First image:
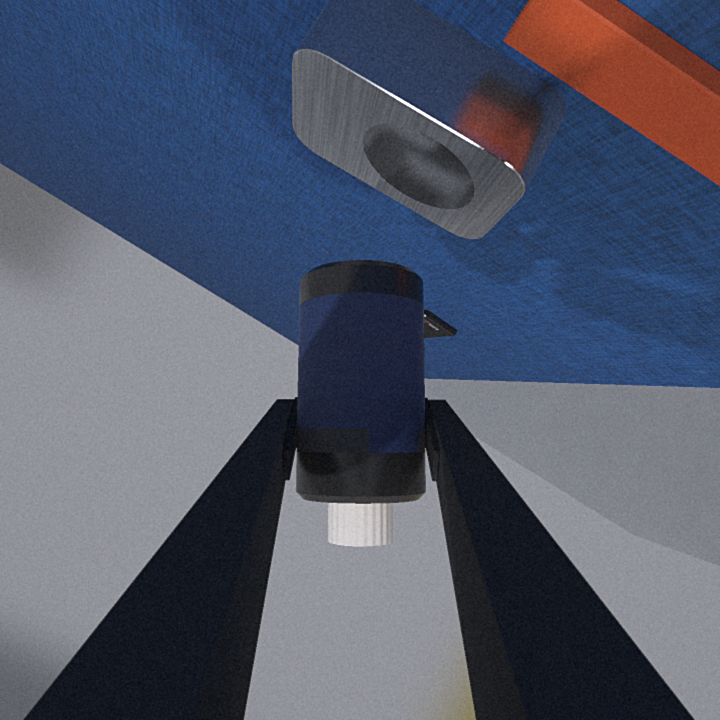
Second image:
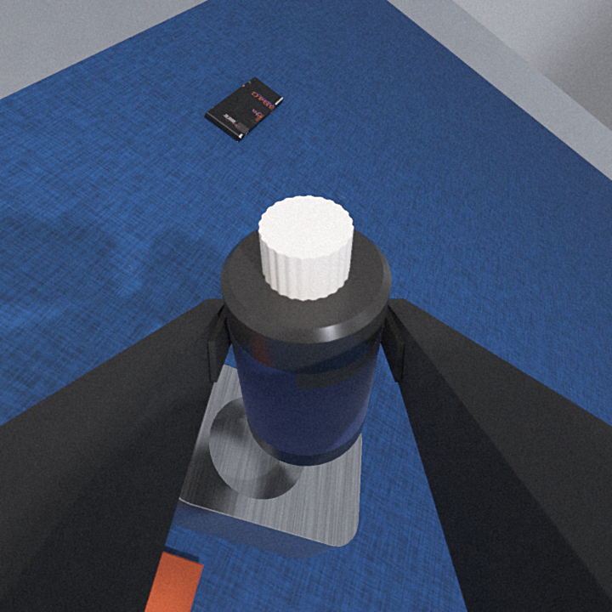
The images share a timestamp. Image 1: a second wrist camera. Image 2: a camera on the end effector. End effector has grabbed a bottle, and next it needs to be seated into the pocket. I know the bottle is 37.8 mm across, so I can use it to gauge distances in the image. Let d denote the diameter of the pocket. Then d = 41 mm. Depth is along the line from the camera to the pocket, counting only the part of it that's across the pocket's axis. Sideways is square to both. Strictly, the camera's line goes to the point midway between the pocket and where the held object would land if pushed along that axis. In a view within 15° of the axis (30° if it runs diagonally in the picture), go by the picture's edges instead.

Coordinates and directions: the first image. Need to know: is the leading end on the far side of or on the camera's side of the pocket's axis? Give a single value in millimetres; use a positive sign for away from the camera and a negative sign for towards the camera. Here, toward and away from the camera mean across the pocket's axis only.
-4.5
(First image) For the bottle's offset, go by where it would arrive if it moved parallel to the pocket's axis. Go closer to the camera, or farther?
Farther.
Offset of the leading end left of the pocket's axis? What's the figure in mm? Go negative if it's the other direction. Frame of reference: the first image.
-1.9
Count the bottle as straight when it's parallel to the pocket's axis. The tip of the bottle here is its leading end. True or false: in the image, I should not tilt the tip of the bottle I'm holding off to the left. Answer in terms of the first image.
True
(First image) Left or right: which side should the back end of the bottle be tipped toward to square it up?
Left
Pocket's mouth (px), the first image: (417, 169)
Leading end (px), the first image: (361, 277)
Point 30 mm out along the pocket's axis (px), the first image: (373, 244)
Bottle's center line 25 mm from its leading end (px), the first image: (361, 357)
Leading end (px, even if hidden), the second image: (306, 411)
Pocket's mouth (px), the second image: (259, 444)
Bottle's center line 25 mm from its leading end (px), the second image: (306, 369)
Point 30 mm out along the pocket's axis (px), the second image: (295, 416)
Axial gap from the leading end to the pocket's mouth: 42.7 mm
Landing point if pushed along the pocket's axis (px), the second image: (252, 453)
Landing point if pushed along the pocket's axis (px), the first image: (425, 166)
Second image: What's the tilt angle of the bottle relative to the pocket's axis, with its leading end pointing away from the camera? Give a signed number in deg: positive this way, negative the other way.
20
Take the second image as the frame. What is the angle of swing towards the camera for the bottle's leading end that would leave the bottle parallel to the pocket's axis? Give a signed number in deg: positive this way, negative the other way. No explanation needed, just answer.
20
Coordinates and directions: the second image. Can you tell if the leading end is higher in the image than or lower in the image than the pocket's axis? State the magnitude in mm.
1.1 mm lower
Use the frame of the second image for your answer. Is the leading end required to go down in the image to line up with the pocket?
No
